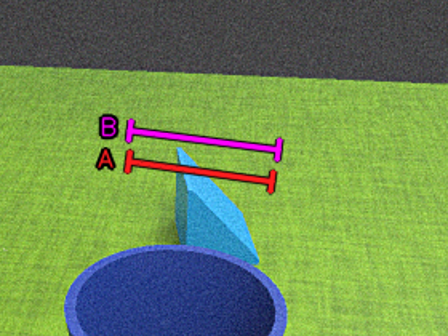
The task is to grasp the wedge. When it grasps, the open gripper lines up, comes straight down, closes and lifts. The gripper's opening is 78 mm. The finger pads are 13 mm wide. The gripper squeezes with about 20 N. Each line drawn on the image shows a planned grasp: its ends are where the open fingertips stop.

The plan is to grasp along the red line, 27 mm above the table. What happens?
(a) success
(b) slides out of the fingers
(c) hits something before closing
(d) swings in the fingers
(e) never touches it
b
